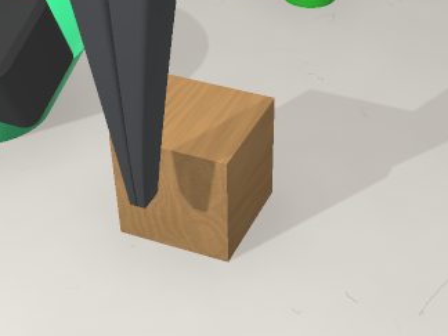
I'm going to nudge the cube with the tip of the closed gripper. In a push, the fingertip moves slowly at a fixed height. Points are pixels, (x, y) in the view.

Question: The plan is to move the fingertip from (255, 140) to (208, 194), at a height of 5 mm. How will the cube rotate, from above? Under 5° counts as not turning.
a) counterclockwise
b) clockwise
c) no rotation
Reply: c
